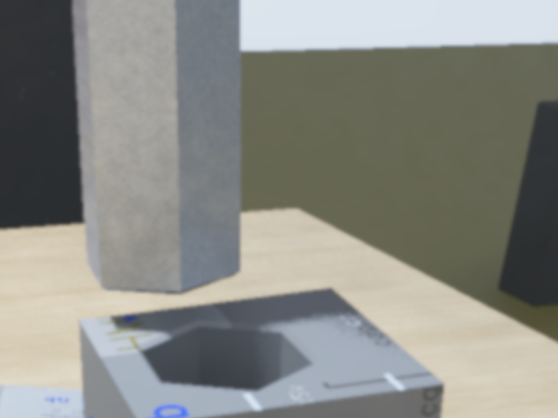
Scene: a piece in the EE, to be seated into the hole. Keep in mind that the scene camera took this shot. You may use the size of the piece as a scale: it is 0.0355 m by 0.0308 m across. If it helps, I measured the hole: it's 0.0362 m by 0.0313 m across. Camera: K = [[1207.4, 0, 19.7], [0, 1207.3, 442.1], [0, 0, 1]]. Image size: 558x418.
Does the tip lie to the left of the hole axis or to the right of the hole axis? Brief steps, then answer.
Tip at [161, 272], hole at [225, 353]
Gap along the axis ≈ 8.7 mm
Pushed straight in, it lands at [162, 308]
Its miss has a component of 62.3 px to the left
Scale that way ≈ 4.67 px/mm
Offset = 62.3 / 4.67 = 13.3 mm
Answer: left
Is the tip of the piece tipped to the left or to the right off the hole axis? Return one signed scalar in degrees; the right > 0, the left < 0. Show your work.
Tip at [161, 272]
50 mm back along its center line: [155, 38]
If it were straight, that would be at [158, 39]
The difference has a component of 3.0 px to the left
At about 4.92 px/mm, that's 3.0 / 4.92 = 0.6 mm
Its tail end leans asin(0.6 / 50) = 1° that way, so its tip points to the right
Answer: 1
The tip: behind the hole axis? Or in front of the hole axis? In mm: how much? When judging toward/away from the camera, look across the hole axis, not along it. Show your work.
Tip at [161, 272], hole at [225, 353]
Gap along the axis ≈ 8.7 mm
Pushed straight in, it lands at [162, 308]
Its miss has a component of 45.8 px away from the viewer
Scale that way ≈ 1.78 px/mm
Offset = 45.8 / 1.78 = 25.7 mm
Answer: 25.7 mm behind
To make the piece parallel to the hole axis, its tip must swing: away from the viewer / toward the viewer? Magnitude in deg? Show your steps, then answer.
If it were straight, the piece would be seen about 70° from end-on
It's seen about 72° from end-on
Its tail end leans 72 - 70 = 2° away from the viewer, so its tip points toward the viewer
Answer: 2 degrees away
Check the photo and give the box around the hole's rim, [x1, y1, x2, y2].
[142, 322, 309, 388]
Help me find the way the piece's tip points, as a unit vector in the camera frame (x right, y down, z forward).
[0.08, 0.90, 0.43]
